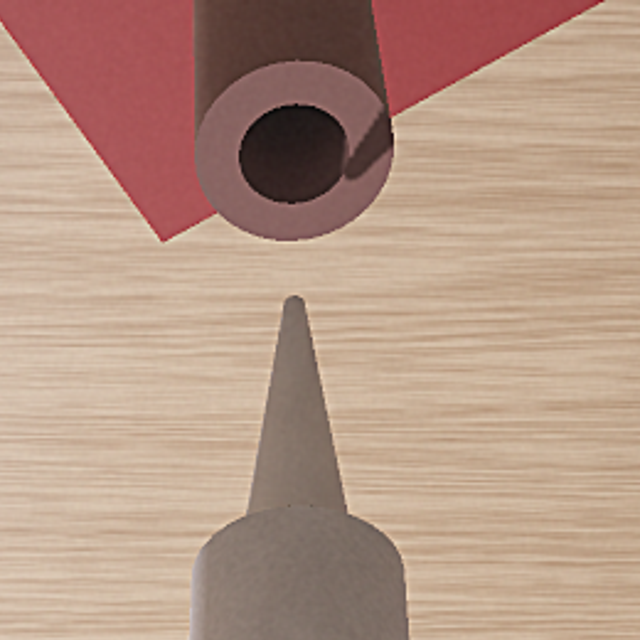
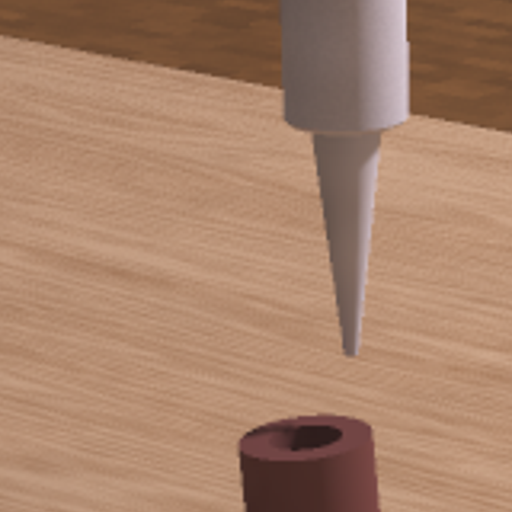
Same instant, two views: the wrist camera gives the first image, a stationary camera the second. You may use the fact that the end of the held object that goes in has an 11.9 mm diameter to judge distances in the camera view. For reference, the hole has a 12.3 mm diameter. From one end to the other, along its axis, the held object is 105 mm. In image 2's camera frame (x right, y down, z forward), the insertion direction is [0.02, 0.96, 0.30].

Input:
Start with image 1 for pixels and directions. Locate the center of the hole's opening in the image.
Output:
[294, 155]
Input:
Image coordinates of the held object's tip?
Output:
[294, 304]
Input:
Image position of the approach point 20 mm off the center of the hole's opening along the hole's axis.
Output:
[302, 257]
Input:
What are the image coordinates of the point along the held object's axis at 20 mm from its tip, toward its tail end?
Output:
[295, 426]
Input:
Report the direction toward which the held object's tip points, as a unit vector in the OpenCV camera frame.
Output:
[0.05, -0.78, 0.62]
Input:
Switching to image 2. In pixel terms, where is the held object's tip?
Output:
[351, 354]
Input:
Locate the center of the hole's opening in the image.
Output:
[305, 437]
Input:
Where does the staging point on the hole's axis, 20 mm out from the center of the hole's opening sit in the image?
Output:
[294, 324]
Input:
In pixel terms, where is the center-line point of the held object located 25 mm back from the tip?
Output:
[348, 212]
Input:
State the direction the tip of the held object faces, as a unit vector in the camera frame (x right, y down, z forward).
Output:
[-0.04, 0.96, 0.27]
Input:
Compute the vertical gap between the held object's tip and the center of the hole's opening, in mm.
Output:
11.1
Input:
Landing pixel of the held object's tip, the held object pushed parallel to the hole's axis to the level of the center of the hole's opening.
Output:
[357, 416]
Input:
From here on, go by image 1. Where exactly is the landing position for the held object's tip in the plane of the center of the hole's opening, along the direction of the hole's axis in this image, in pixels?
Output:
[289, 247]
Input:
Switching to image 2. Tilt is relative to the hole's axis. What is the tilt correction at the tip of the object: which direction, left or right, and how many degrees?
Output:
Right, 4°
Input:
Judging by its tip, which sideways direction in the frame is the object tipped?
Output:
Left
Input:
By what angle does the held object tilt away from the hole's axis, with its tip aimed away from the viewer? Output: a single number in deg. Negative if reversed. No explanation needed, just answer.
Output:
-1
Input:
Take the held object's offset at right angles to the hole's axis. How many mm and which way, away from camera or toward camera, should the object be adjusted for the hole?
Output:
8.1 mm toward the camera.
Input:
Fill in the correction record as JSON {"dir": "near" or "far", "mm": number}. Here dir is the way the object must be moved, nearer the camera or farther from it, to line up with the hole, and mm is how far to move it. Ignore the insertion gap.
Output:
{"dir": "near", "mm": 8.1}
